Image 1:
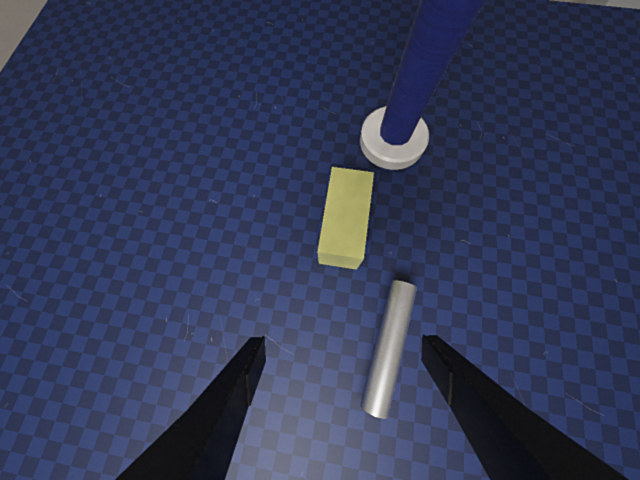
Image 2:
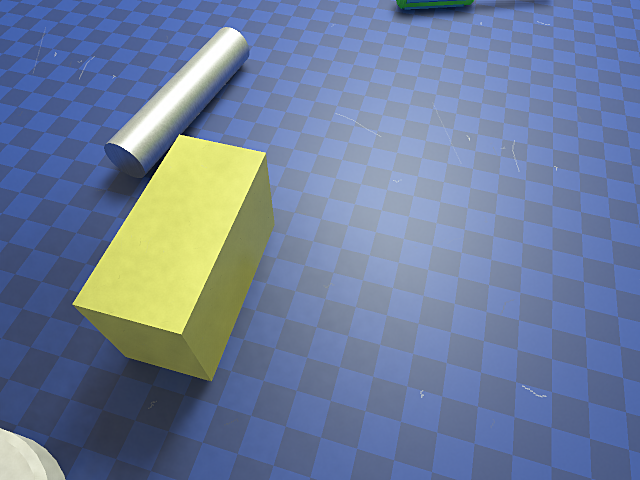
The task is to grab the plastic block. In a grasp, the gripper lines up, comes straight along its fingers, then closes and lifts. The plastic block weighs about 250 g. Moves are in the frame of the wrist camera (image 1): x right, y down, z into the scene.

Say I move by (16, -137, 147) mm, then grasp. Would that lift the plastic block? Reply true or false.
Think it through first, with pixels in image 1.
Open fingertips: (306, 174) and (384, 173)
Their height above the table: 49 mm
Way in: clear.
The fingers overlap it by 16 mm from their tips.
Width at the pads: 47 mm
Once gripped, the pads press on it head-on.
Weight: about 250 g
Center of mass: (344, 220)
The pads can hold that.
Answer: true

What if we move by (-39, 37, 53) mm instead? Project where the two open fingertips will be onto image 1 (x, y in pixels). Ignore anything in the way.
(229, 367) and (344, 366)

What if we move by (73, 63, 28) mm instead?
(381, 423) and (512, 422)
